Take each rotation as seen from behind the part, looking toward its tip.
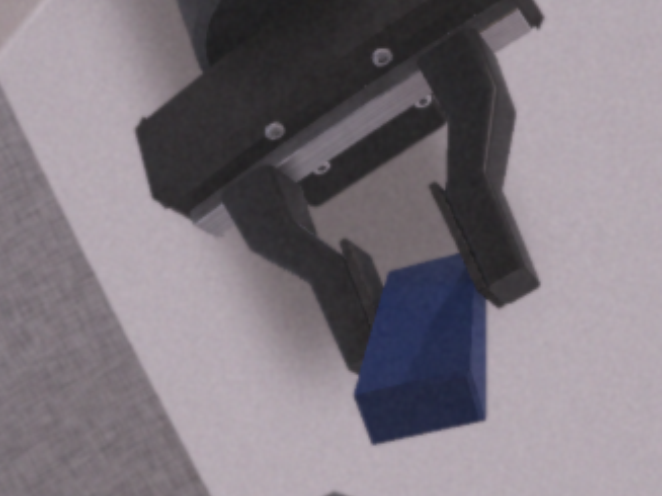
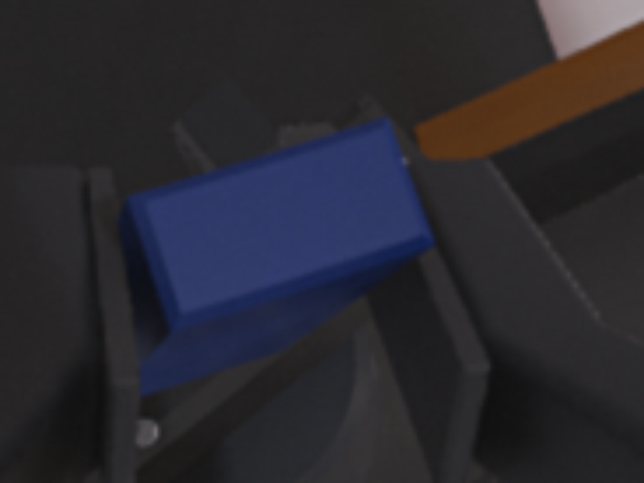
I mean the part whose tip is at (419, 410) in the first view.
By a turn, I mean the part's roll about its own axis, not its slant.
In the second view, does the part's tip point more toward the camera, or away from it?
away
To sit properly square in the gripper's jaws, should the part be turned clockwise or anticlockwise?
clockwise
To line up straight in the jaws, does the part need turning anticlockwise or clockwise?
clockwise
